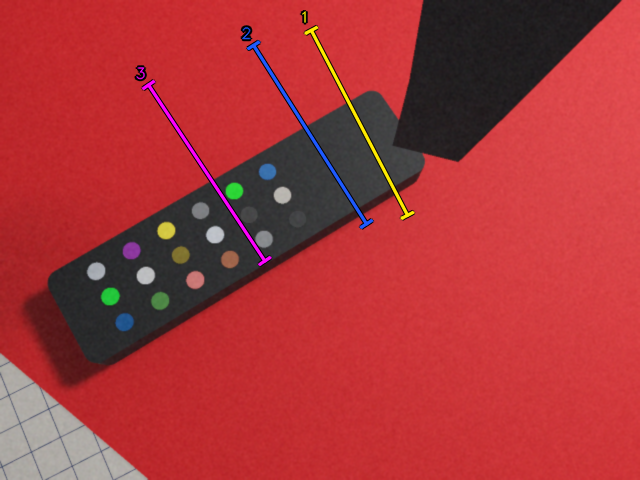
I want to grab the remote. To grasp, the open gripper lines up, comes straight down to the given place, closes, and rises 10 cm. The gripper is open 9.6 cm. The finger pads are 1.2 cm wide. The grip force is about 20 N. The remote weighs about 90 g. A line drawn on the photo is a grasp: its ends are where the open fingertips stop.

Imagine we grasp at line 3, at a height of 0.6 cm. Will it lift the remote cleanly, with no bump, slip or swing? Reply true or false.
false
